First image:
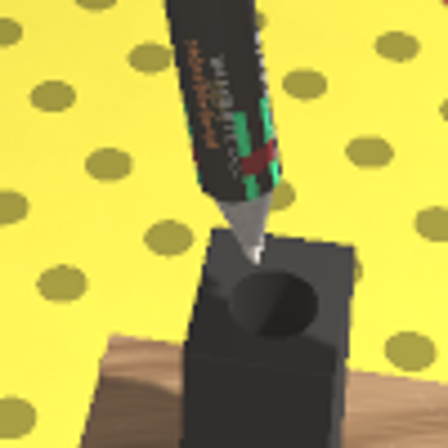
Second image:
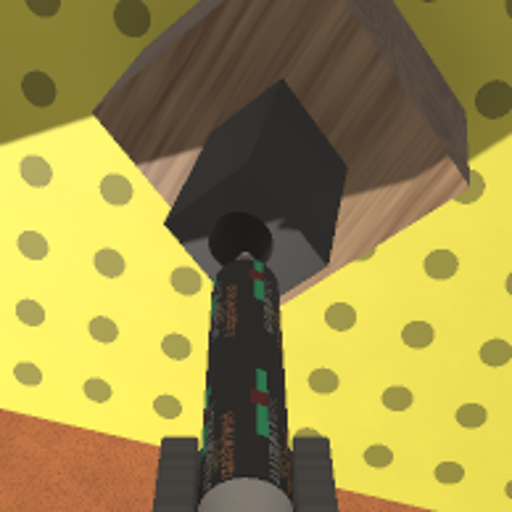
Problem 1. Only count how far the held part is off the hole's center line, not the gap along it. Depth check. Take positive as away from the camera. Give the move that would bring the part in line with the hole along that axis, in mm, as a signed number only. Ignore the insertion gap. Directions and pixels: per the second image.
+3
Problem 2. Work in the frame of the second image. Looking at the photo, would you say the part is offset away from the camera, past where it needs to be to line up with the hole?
No
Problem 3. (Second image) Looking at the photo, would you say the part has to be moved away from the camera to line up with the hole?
Yes
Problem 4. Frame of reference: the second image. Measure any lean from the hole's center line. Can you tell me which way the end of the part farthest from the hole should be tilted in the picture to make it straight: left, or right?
Left
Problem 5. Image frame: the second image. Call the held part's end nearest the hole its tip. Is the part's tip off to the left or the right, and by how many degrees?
The left, 7°
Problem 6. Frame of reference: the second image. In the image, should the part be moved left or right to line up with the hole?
Left
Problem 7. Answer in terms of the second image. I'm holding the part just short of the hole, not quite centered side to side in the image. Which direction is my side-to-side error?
Rightward.
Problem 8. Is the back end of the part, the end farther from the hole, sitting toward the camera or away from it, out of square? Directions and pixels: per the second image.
Toward the camera
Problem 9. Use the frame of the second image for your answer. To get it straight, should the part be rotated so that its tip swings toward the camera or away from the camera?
Toward the camera
